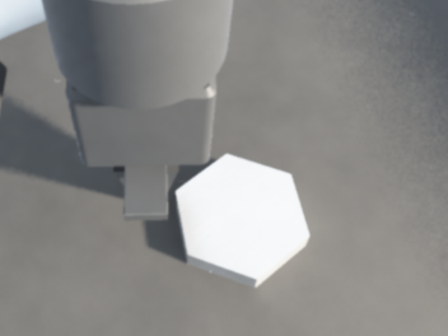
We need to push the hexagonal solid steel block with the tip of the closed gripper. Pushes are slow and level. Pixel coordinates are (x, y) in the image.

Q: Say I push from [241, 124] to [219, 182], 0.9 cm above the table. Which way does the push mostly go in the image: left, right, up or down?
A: down

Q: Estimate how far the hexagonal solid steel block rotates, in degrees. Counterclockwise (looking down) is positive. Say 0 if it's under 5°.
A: 18
